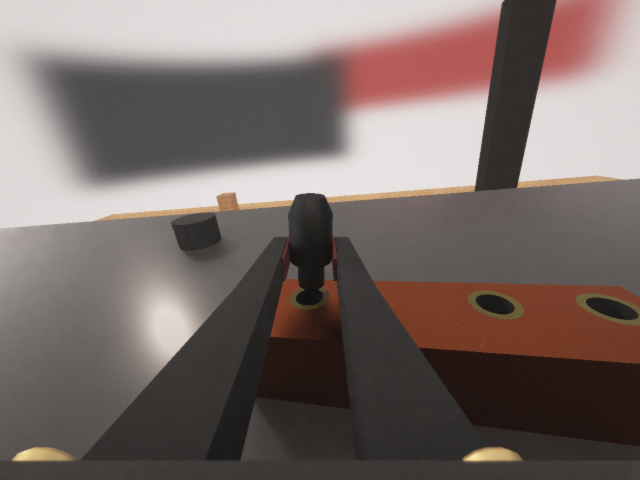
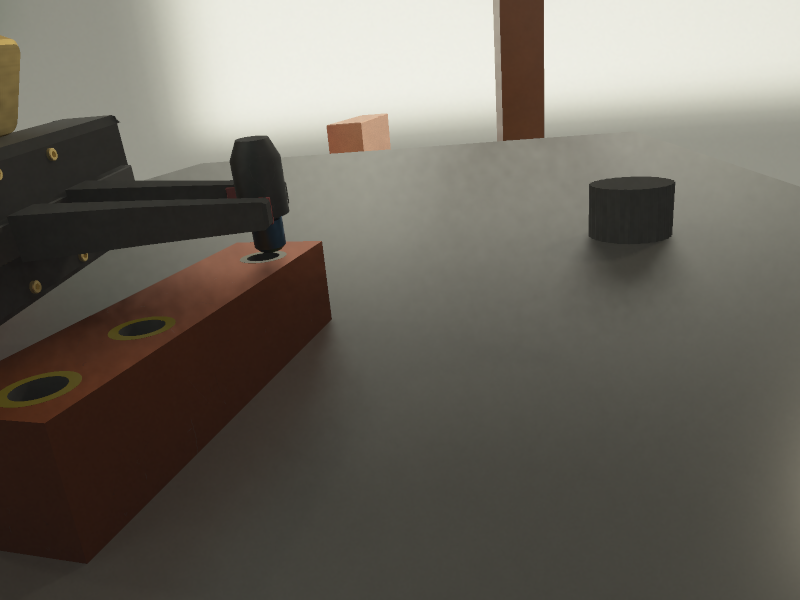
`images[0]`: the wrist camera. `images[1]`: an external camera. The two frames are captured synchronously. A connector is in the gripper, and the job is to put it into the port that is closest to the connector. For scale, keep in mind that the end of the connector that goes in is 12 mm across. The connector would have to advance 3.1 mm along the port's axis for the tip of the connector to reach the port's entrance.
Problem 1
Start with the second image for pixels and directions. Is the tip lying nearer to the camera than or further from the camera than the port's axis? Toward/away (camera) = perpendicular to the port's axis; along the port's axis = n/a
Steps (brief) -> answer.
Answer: The second image: tip at (271, 249), port at (263, 256)
The first image: tip at (311, 286), port at (309, 297)
Let g be the gap along the axis, d the offset away from the second image's camera, and s the offset to the right in the second image
s ≈ 3.4 mm
In the second image it looks 2.5 mm out along the axis: 0.97 g + 0.23 d = 2.5
In the first image it looks 1.5 mm across the axis (right is positive): -0.98 d - 0.19 s = 1.5
Solving: g = 3.1 mm, d = -2.2 mm
Answer: nearer
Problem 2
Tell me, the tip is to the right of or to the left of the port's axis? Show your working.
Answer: Tip at (271, 249), port at (263, 256)
Gap along the axis ≈ 3.1 mm
Pushed straight in, it lands at (272, 257)
Its miss has a component of 9.0 px to the right
Scale that way ≈ 2.64 px/mm
Offset = 9.0 / 2.64 = 3.4 mm
Answer: right
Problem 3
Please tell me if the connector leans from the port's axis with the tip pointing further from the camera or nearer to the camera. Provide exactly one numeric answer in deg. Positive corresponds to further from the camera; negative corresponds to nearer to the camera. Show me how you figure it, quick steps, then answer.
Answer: If it were straight, the connector would be seen about 77° from end-on
It's seen about 72° from end-on
Its tail end leans 77 - 72 = 5° nearer to the camera, so its tip points further from the camera
Answer: 5
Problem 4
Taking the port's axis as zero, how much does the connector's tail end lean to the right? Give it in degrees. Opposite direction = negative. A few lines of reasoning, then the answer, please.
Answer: Tip at (271, 249)
30 mm back along its center line: (257, 171)
If it were straight, that would be at (259, 170)
The difference has a component of 1.9 px to the left
At about 2.78 px/mm, that's 1.9 / 2.78 = 0.7 mm
Its tail end leans asin(0.7 / 30) = 1° that way, so its tip points to the right
Answer: -1
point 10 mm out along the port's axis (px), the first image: (307, 277)
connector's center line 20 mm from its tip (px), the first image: (310, 246)
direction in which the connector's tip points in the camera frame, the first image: [0.00, 0.93, 0.38]
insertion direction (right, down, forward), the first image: [0.09, 0.92, 0.38]
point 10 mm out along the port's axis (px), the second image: (259, 231)
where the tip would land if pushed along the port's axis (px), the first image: (312, 291)
